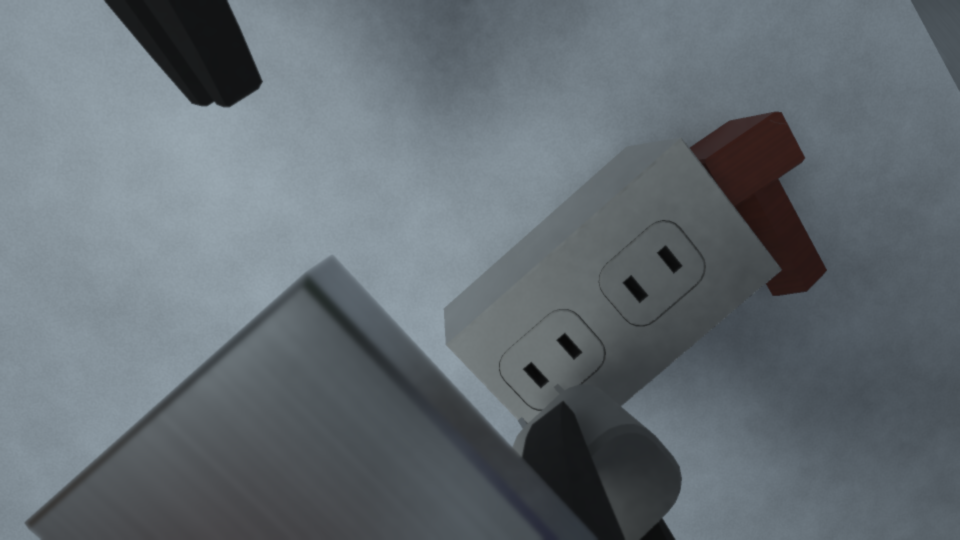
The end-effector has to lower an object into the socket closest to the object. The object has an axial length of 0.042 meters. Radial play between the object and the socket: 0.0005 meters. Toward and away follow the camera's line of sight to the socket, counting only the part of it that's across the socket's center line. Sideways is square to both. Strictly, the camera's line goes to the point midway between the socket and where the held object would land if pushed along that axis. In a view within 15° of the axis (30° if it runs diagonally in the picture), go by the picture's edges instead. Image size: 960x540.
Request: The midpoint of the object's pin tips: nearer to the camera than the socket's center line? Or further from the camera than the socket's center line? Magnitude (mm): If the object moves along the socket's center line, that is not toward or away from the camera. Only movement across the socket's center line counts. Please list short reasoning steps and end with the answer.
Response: Tip at (544, 409), socket at (552, 360)
Gap along the axis ≈ 14.4 mm
Pushed straight in, it lands at (534, 387)
Its miss has a component of 15.1 px further from the camera
Scale that way ≈ 3.25 px/mm
Offset = 15.1 / 3.25 = 4.6 mm
Answer: Further, 4.6 mm
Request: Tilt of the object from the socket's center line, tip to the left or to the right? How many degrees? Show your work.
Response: Tip at (544, 409)
30 mm back along its center line: (589, 465)
If it were straight, that would be at (574, 473)
The difference has a component of 16.6 px to the right
At about 4.87 px/mm, that's 16.6 / 4.87 = 3.4 mm
Its tail end leans asin(3.4 / 30) = 7° that way, so its tip points to the left
Answer: Left, 7°
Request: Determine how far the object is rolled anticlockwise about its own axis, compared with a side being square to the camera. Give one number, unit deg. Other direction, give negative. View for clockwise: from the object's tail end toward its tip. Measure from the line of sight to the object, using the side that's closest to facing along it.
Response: 4
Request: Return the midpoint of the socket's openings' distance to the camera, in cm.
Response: 15.3 cm
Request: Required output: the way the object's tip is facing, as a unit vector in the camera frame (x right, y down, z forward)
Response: [-0.18, -0.12, 0.98]
